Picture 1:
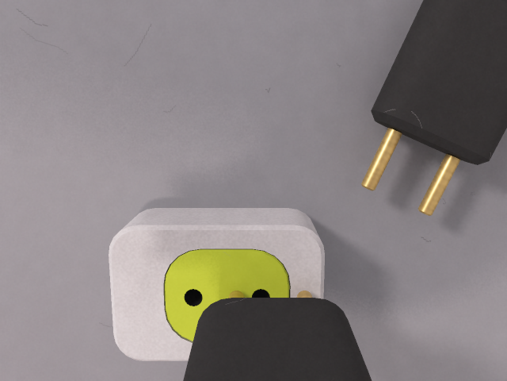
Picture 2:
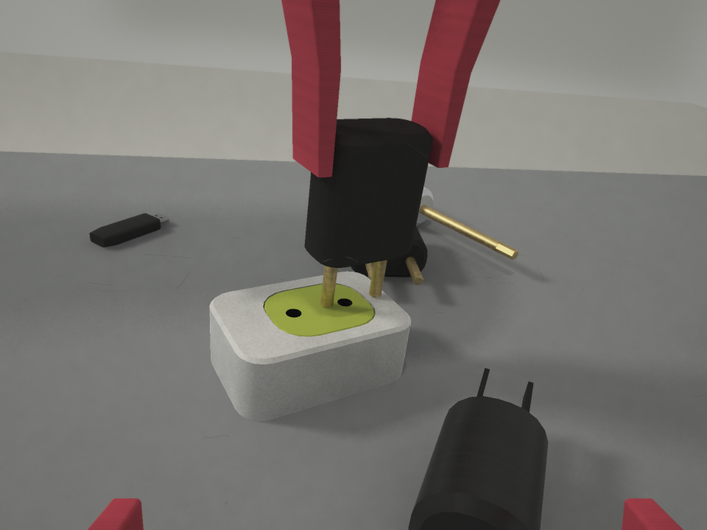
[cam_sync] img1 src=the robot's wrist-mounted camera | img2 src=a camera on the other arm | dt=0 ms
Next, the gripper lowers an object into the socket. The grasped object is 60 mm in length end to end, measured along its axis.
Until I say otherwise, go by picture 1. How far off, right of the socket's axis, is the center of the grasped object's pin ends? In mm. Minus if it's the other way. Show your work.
Tip at (270, 296), socket at (227, 297)
Gap along the axis ≈ 0.2 mm
Pushed straight in, it lands at (270, 296)
Its miss has a component of 43.2 px right
Scale that way ≈ 3.55 px/mm
Offset = 43.2 / 3.55 = 12.2 mm
=> 12.2
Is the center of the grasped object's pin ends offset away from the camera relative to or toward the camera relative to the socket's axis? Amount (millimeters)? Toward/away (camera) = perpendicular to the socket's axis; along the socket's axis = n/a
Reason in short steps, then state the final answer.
Picture 1: tip at (270, 296), socket at (227, 297)
Picture 2: tip at (351, 299), socket at (319, 307)
Let g be the gap along the axis, d the offset away from picture 1's camera, and s the offset to the right in picture 1
s ≈ 12.2 mm
In picture 1 it looks -1.9 mm out along the axis: 0.41 g + 0.91 d - 0.1 s = -1.9
In picture 2 it looks 3.5 mm out along the axis: 0.85 g - 0.47 d + 0.24 s = 3.5
Solving: g = 0.2 mm, d = -0.8 mm
=> toward, 0.8 mm
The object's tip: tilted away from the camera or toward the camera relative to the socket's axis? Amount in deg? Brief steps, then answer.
Tip at (270, 296)
30 mm back along its center line: (274, 359)
If it were straight, that would be at (274, 354)
The difference has a component of 4.9 px away from the camera
At about 4.25 px/mm, that's 4.9 / 4.25 = 1.2 mm
Its tail end leans asin(1.2 / 30) = 2° that way, so its tip points toward the camera
=> toward, 2°
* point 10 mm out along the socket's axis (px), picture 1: (224, 313)
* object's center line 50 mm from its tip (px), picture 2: (371, 160)
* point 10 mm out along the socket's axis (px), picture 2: (322, 281)
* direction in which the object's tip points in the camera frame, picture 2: [-0.12, 0.86, 0.50]
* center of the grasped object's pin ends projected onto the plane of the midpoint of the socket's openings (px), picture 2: (351, 300)
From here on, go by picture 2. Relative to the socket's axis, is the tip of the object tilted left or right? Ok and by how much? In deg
left, 1°
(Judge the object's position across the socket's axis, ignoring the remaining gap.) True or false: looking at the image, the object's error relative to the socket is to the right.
True
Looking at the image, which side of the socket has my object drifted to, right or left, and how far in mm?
Right, 10.2 mm
